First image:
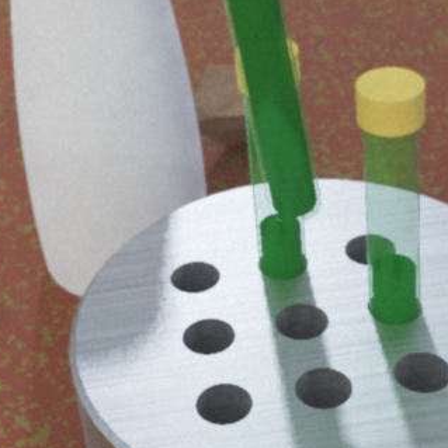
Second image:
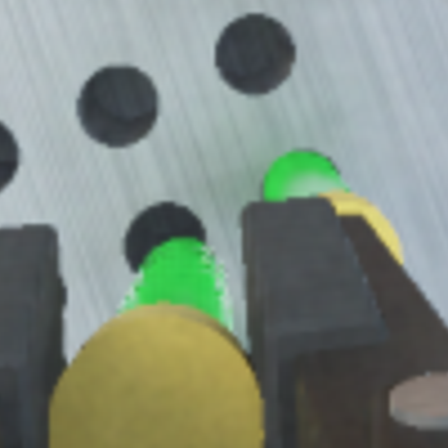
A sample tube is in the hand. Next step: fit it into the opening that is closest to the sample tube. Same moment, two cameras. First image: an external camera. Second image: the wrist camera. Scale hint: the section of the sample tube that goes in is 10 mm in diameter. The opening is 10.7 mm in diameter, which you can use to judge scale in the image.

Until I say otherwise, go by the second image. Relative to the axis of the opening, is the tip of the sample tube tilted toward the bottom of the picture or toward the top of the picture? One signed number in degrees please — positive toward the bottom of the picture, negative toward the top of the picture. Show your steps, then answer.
Tip at (182, 284)
50 mm back along its center line: (172, 337)
If it were straight, that would be at (182, 404)
The difference has a component of 66.9 px toward the top of the picture
At about 12.69 px/mm, that's 66.9 / 12.69 = 5.3 mm
Its back end leans asin(5.3 / 50) = 6° that way, so its tip points toward the bottom of the picture
=> 6
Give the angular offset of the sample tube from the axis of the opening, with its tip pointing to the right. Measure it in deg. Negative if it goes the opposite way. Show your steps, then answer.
Tip at (182, 284)
50 mm back along its center line: (172, 337)
If it were straight, that would be at (182, 404)
The difference has a component of 10.6 px to the left
At about 12.32 px/mm, that's 10.6 / 12.32 = 0.9 mm
Its back end leans asin(0.9 / 50) = 1° that way, so its tip points to the right
=> 1
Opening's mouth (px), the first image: (301, 321)
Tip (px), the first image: (296, 208)
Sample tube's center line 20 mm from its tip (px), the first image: (278, 121)
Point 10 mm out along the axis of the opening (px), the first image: (299, 282)
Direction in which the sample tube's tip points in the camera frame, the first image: [0.23, 0.85, 0.48]
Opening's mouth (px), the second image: (165, 244)
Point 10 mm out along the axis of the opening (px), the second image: (164, 258)
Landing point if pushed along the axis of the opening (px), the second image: (182, 244)
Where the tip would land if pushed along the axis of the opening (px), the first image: (303, 314)
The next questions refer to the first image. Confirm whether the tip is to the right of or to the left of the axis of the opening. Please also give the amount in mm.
0.4 mm right
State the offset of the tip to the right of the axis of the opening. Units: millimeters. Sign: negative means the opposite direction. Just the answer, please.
0.4
